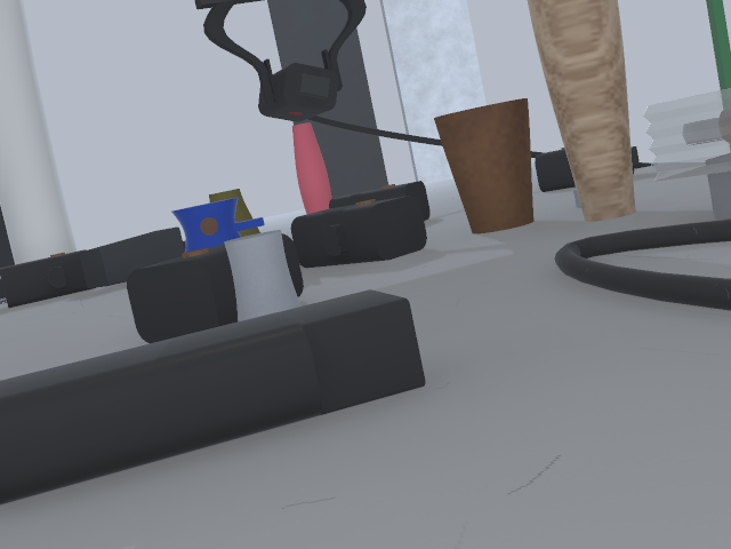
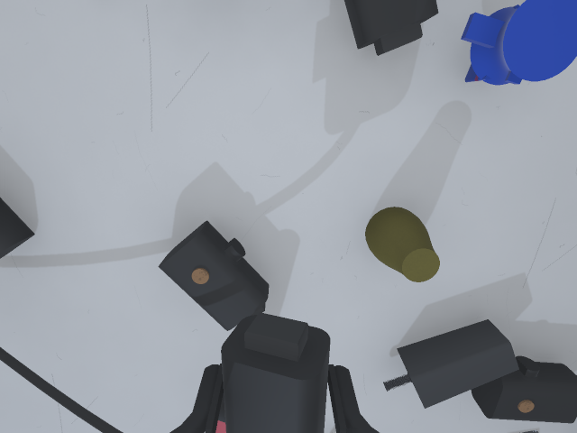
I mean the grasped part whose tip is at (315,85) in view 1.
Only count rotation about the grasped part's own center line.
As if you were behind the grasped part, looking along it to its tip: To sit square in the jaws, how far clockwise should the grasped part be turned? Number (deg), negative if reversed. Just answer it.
20

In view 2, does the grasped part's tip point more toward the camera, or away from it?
Toward

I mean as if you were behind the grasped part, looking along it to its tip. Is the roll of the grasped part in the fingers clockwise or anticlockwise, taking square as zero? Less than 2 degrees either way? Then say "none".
Anticlockwise

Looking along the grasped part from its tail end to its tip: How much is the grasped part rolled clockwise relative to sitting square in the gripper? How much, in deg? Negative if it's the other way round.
-20

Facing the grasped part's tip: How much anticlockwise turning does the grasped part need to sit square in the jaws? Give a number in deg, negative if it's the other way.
20
